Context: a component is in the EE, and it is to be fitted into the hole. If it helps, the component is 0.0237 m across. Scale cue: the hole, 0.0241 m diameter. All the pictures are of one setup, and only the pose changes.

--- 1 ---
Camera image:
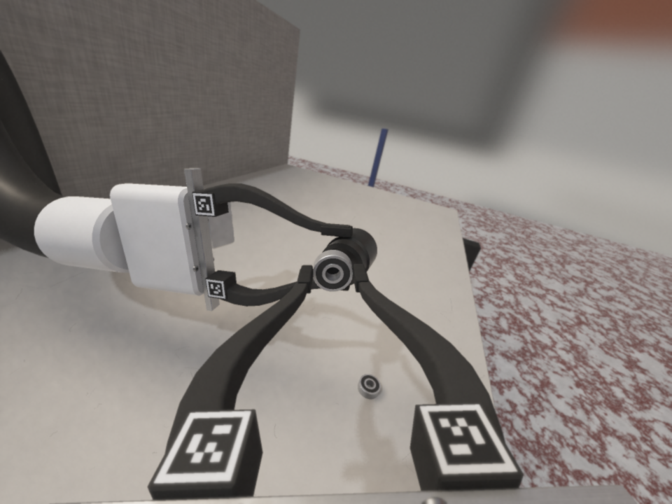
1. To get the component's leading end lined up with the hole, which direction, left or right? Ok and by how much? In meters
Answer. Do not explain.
Left, 0.0001 m
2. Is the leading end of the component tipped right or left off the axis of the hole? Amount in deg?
Left, 22 degrees
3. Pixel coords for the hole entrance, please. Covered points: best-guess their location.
[340, 265]
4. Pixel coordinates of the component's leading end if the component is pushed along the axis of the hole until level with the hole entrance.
[341, 259]
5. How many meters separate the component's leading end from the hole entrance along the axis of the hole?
0.0151 m

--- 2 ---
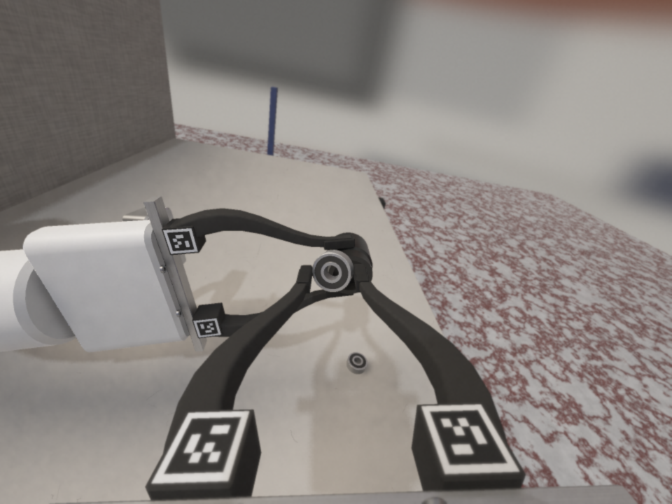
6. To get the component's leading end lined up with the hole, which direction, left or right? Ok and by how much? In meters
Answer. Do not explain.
Right, 0.0099 m
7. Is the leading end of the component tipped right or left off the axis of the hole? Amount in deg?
Right, 12 degrees
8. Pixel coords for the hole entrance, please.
[350, 275]
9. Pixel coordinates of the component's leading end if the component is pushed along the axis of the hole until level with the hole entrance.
[334, 257]
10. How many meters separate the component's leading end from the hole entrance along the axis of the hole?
0.0141 m

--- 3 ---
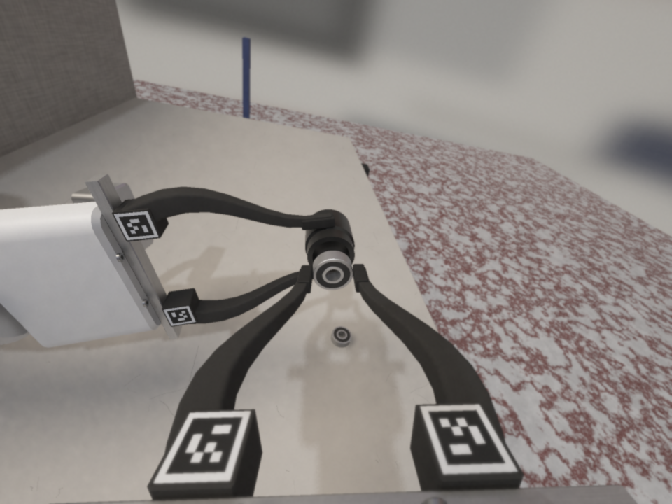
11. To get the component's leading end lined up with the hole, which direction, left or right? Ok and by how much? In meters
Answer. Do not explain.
0.0000 m
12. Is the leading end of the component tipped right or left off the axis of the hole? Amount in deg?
0 degrees
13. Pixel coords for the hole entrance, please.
[331, 257]
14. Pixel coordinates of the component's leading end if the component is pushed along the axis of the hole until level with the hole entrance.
[331, 256]
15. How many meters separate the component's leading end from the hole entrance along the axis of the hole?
0.0103 m

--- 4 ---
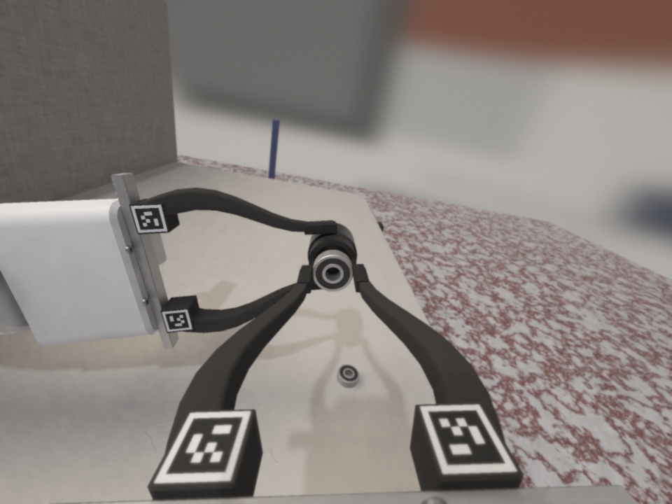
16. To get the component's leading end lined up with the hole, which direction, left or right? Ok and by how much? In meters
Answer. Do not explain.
0.0000 m
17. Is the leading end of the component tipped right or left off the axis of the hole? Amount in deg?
0 degrees
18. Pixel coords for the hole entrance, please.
[332, 262]
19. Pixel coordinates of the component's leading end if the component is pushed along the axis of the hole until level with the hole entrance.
[332, 262]
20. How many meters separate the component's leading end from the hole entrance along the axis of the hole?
0.0080 m

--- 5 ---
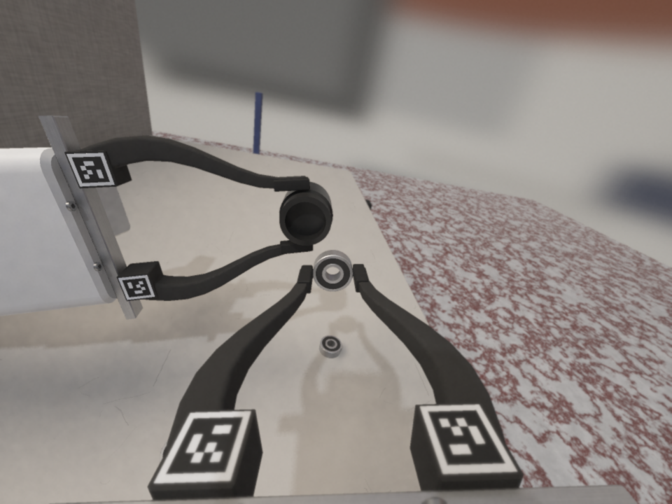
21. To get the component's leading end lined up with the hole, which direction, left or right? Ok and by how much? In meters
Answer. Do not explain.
Left, 0.0161 m
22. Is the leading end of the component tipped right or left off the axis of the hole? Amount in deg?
Right, 2 degrees
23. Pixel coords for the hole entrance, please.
[305, 222]
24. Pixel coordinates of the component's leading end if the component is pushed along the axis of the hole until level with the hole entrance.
[332, 262]
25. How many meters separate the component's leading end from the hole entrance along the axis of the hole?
0.0074 m

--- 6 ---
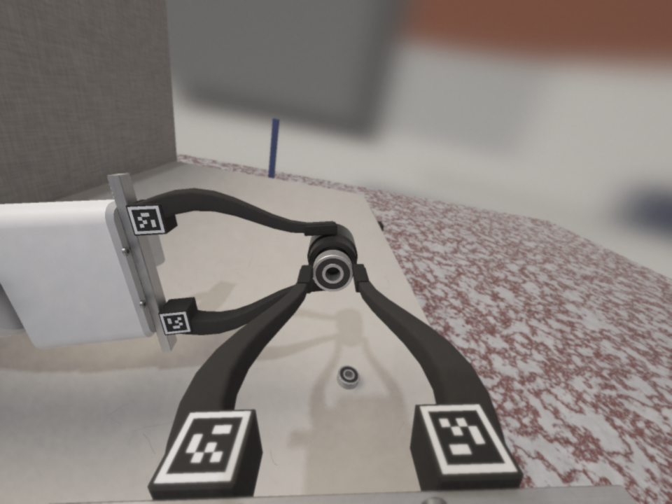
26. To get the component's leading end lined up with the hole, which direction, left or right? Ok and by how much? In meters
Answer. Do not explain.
0.0000 m
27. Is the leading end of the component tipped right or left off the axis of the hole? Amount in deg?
0 degrees
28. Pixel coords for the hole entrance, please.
[332, 264]
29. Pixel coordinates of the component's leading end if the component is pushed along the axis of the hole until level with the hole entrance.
[332, 264]
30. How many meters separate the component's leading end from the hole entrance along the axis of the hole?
0.0054 m

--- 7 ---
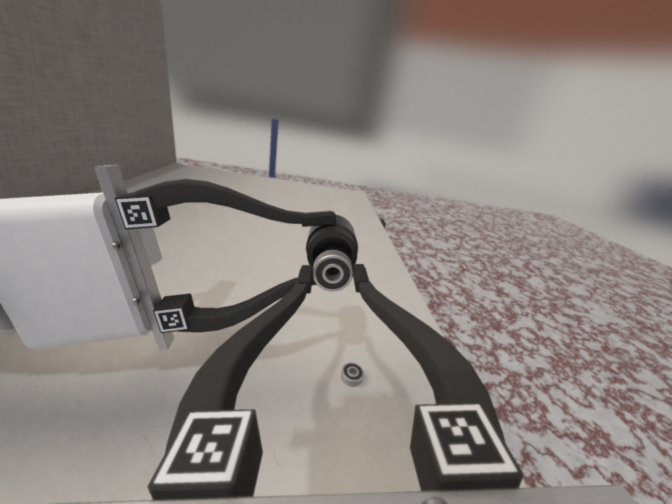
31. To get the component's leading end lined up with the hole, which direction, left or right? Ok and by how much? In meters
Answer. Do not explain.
Left, 0.0002 m
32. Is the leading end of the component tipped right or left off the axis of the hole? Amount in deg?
0 degrees
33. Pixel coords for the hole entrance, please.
[332, 255]
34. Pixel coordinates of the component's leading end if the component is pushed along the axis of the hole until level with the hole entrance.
[332, 266]
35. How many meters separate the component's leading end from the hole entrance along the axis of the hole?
0.0013 m

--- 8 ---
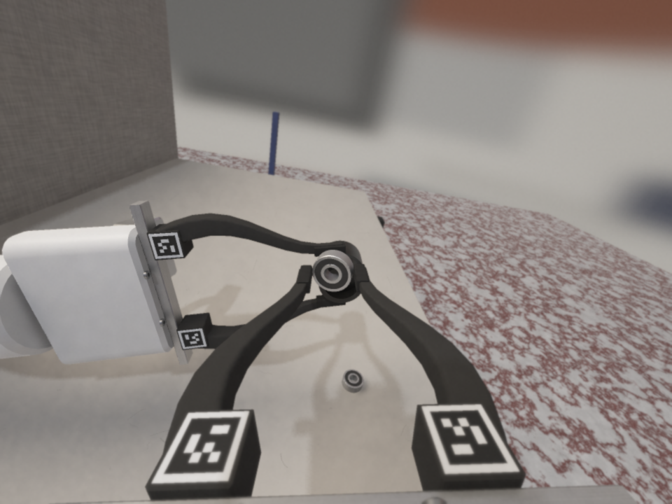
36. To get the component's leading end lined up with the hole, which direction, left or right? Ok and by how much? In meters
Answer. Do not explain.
Right, 0.0039 m
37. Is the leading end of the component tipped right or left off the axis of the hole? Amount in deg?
Right, 14 degrees
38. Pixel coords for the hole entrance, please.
[341, 283]
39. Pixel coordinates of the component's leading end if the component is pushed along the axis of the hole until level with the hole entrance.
[334, 262]
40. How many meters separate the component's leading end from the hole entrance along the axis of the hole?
0.0080 m
